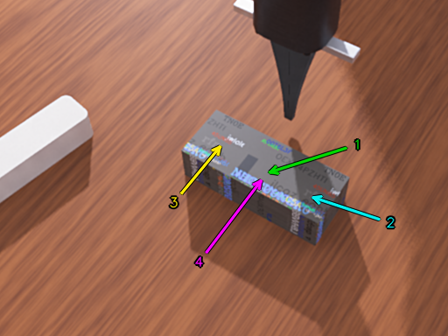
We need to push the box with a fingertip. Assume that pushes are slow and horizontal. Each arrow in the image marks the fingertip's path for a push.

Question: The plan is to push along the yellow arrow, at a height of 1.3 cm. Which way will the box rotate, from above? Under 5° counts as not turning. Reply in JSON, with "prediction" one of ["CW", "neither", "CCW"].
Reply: {"prediction": "CW"}
